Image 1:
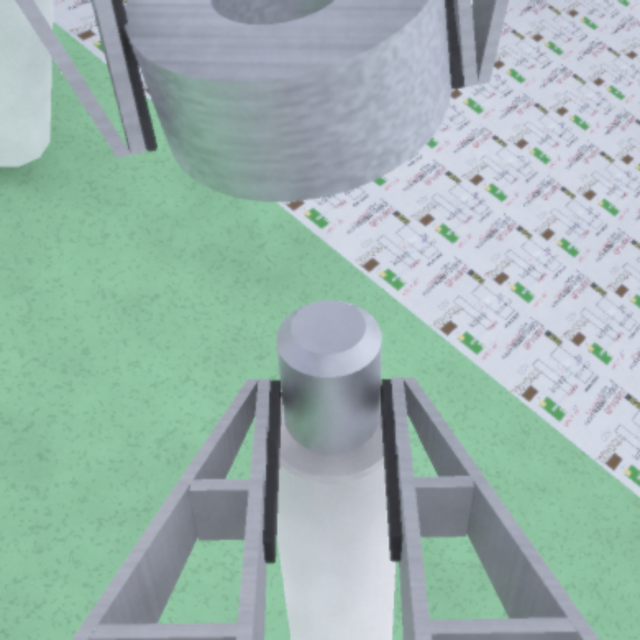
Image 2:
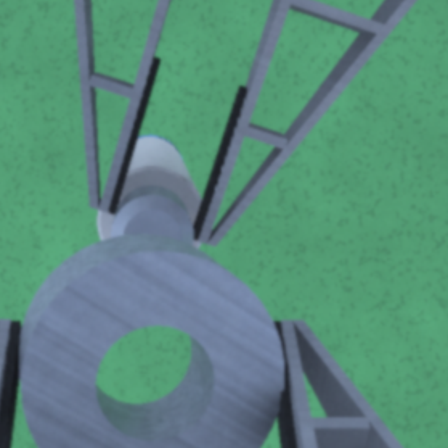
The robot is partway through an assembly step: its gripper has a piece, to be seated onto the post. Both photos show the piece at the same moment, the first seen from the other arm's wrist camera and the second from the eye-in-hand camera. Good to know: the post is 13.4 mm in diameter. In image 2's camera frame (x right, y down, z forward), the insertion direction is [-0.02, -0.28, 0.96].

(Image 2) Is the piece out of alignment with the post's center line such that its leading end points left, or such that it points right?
left
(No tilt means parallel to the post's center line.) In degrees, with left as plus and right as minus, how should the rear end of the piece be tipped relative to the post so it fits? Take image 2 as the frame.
+8°
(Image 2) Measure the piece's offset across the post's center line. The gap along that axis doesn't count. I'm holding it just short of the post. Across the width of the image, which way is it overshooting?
To the left.
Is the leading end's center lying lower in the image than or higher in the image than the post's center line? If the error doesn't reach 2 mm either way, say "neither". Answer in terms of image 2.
lower
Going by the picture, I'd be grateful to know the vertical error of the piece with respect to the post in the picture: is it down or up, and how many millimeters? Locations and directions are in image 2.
Down, 12.0 mm
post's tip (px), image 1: (328, 326)
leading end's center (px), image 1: (307, 105)
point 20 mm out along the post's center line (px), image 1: (323, 199)
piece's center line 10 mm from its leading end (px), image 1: (289, 26)
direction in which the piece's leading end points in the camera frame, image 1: [0.15, 0.59, 0.79]
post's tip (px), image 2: (152, 239)
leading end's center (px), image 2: (139, 352)
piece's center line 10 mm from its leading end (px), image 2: (149, 372)
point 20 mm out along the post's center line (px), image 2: (153, 261)
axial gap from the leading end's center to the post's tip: 24.0 mm
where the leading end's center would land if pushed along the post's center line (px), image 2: (140, 312)
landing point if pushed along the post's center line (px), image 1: (315, 262)
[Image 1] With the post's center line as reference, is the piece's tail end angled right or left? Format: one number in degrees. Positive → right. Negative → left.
-8
